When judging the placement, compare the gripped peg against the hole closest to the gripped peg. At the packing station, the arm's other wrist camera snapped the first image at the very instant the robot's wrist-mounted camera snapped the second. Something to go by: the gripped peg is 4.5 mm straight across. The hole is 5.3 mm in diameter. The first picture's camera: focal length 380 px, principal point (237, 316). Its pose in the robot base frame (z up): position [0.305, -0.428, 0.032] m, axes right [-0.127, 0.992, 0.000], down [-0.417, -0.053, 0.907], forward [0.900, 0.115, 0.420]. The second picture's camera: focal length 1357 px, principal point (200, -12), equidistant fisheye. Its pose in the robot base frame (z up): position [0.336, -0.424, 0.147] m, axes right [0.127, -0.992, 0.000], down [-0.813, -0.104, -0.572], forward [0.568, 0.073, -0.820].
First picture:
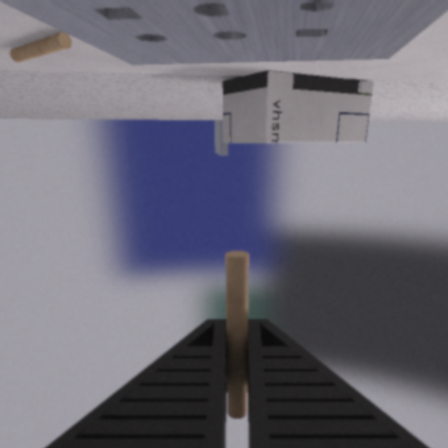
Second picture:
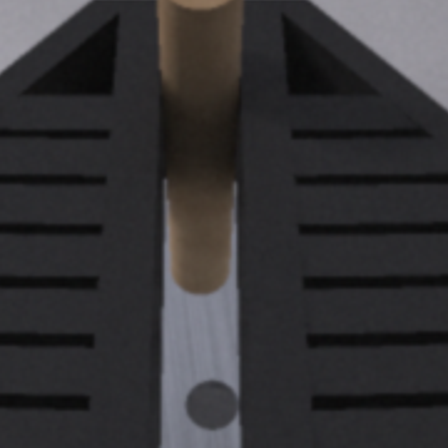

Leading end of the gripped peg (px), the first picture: (237, 254)
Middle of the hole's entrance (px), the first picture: (229, 35)
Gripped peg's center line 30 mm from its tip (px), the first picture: (237, 383)
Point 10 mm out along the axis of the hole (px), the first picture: (230, 109)
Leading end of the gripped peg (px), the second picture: (200, 267)
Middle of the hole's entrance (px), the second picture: (212, 405)
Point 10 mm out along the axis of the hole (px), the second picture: (213, 372)
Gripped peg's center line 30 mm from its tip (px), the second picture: (200, 58)
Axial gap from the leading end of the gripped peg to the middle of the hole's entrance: 35 mm
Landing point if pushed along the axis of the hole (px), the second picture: (200, 403)
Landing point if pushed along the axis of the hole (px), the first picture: (237, 35)
